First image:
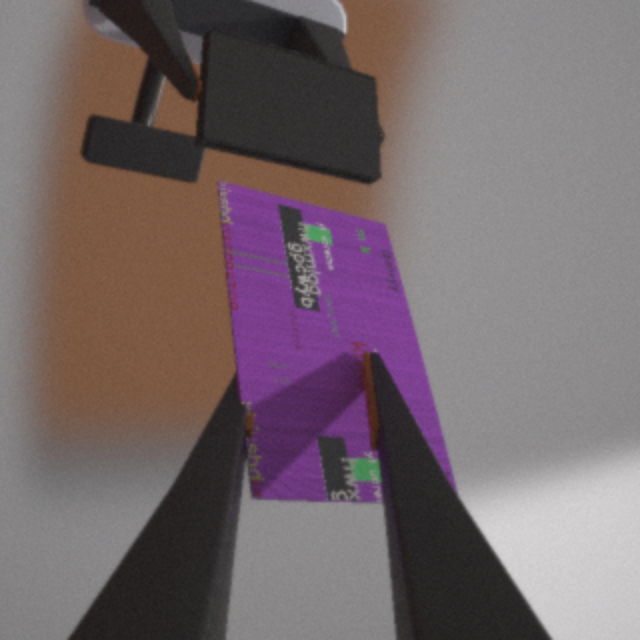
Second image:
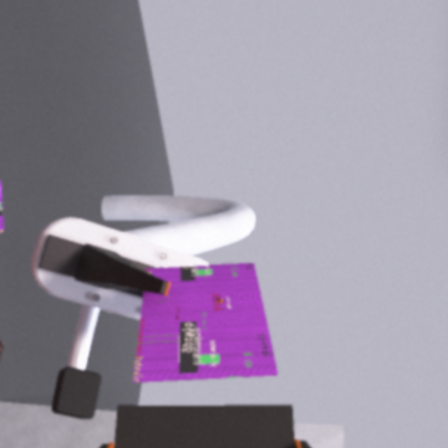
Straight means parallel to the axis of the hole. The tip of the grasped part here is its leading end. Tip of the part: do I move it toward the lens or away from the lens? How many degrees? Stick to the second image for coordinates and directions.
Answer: Away from the lens, 22°
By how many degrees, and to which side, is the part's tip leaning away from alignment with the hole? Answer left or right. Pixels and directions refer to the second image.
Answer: 2 degrees, right
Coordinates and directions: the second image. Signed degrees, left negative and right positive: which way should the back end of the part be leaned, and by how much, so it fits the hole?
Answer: +2°
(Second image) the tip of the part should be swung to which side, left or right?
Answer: left
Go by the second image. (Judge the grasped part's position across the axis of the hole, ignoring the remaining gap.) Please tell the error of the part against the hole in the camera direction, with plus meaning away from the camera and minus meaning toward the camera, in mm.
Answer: +7.9 mm
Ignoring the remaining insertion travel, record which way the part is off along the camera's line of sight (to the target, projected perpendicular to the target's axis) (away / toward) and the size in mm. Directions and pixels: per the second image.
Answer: Away, 7.9 mm
